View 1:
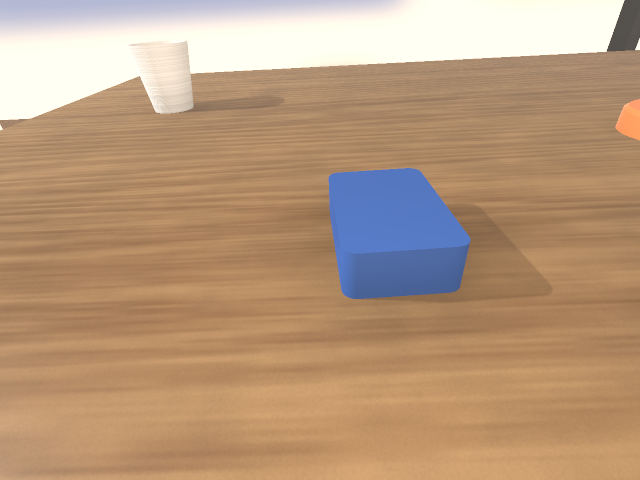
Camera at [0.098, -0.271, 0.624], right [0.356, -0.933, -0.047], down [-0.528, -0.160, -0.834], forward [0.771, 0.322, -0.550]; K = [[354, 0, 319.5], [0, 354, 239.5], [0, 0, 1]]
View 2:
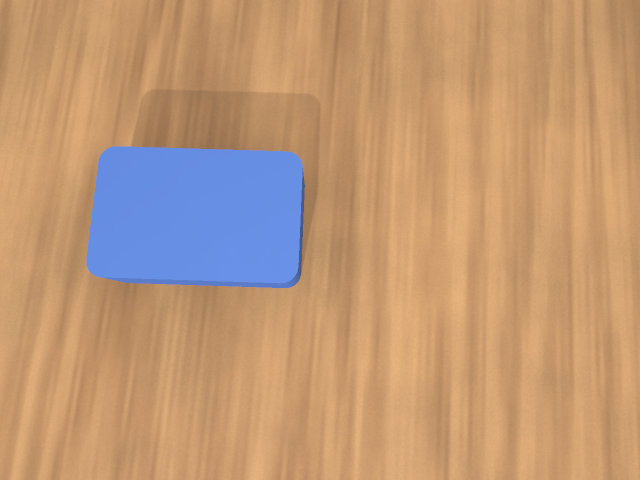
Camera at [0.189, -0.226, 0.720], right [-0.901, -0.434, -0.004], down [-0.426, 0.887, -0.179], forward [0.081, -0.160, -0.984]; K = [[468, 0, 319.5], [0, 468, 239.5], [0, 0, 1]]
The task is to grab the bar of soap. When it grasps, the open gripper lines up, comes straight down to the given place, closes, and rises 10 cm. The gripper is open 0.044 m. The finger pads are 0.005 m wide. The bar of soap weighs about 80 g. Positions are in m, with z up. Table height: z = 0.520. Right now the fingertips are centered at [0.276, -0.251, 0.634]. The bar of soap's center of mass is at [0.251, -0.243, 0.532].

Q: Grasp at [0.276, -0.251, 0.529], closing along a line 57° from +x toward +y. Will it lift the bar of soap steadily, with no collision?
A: No
